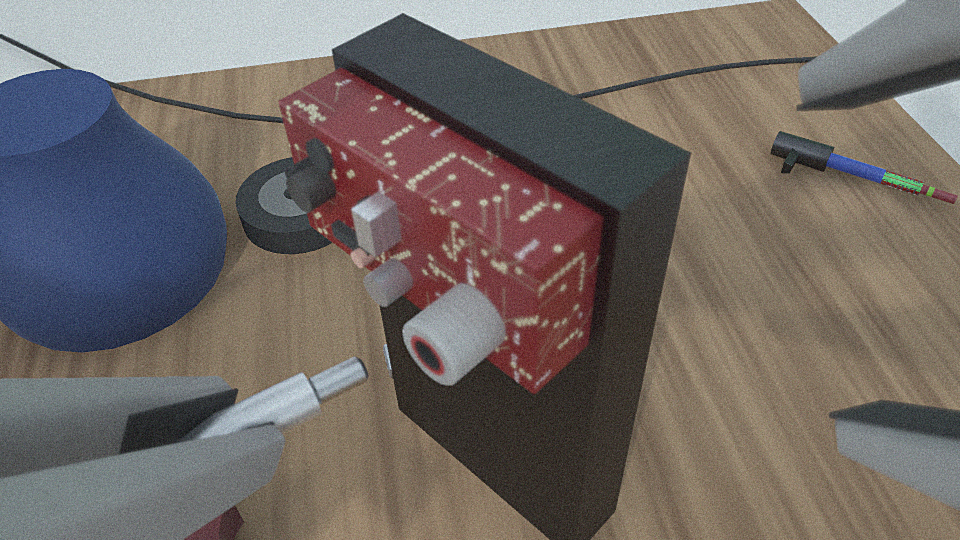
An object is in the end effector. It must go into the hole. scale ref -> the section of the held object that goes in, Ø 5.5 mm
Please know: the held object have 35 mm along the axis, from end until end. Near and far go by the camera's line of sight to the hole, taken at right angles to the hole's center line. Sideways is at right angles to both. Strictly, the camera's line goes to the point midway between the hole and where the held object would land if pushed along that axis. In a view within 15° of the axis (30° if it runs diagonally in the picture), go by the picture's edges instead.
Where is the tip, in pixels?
(363, 367)
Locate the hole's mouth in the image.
(427, 355)
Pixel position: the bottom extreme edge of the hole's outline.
(439, 370)
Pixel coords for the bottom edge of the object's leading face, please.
(368, 376)
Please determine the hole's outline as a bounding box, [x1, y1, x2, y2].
[414, 340, 440, 370]
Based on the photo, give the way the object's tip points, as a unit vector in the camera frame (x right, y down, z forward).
[0.85, -0.40, 0.35]
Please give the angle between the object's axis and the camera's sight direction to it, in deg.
80°
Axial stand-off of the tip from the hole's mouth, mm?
1.1 mm
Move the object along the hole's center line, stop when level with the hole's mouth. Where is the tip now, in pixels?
(368, 363)
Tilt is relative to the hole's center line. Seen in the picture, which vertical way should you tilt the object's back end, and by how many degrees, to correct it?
Down, 12°
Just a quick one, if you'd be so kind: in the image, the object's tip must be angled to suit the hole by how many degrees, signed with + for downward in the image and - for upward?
-12°
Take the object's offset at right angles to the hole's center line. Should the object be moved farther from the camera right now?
No
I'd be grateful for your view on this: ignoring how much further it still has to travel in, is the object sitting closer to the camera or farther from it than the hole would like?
farther
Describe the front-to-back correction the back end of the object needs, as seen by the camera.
Leaning toward the camera
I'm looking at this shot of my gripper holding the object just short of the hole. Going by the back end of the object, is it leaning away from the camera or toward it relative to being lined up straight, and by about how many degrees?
Away from the camera, 7°
